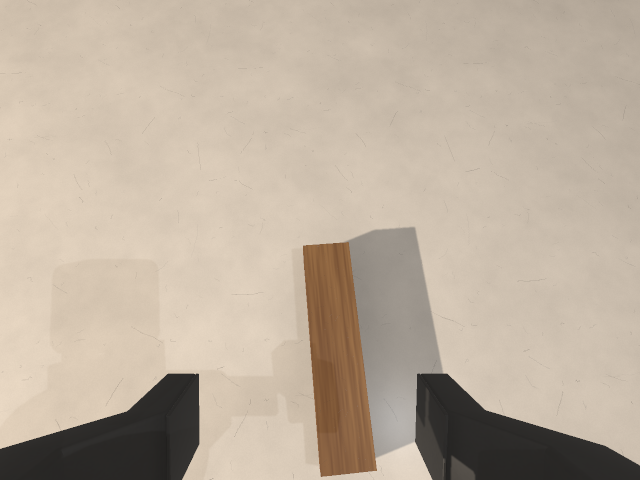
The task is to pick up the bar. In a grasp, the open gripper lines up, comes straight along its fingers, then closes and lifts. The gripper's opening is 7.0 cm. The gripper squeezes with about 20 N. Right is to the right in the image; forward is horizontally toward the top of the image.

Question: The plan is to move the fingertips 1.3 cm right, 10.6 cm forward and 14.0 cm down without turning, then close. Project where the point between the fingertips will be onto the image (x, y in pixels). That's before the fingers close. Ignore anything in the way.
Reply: (326, 247)

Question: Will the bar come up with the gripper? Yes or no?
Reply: Yes

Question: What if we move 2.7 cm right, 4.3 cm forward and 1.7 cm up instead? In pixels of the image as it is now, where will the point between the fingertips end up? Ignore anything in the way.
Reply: (394, 267)

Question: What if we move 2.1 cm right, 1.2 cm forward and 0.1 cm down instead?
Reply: (371, 367)

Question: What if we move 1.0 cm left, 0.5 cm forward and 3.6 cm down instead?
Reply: (285, 390)

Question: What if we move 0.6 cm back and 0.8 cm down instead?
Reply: (308, 427)

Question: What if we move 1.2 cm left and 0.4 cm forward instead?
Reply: (272, 396)

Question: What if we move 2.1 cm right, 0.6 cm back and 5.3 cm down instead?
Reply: (354, 415)

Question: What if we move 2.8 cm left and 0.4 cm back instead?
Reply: (219, 421)

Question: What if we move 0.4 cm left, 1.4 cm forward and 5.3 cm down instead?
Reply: (301, 368)
